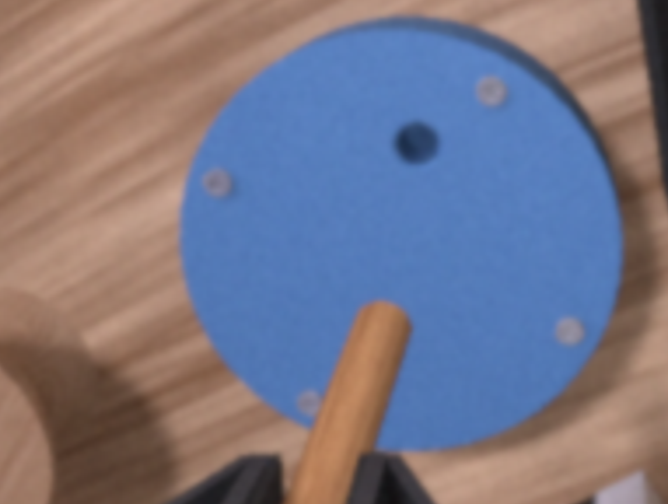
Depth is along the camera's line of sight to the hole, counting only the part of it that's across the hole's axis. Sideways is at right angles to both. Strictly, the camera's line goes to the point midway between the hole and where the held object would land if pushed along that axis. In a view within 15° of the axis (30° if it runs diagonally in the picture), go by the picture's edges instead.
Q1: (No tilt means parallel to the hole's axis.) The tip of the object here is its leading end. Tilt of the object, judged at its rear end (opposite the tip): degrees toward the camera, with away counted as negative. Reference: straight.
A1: -11°

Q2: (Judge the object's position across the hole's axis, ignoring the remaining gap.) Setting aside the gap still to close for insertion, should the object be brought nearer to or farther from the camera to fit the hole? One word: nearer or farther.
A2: nearer

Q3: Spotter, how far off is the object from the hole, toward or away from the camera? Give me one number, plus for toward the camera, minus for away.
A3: -2.9 mm

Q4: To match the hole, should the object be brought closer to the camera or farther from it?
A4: Closer

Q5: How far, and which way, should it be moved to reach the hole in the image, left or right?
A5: 8.4 mm left

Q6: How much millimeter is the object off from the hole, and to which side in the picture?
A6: 8.4 mm to the right
